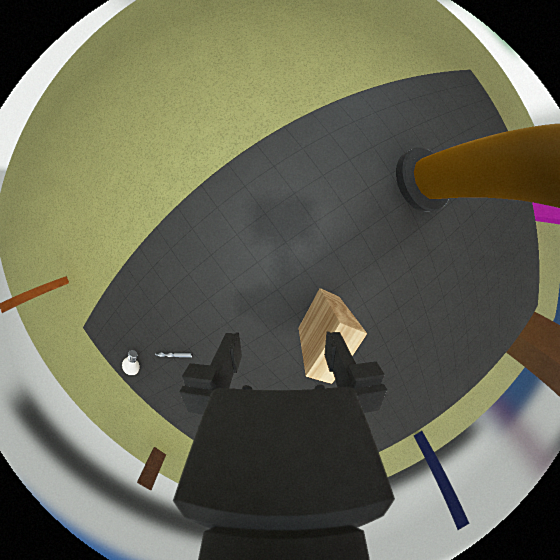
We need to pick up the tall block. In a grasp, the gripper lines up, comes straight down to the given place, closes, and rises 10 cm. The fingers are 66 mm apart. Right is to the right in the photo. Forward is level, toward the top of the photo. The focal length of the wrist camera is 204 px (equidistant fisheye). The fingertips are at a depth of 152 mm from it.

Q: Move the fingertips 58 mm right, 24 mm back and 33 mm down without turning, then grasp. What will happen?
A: It's held firmly, and lifts cleanly.
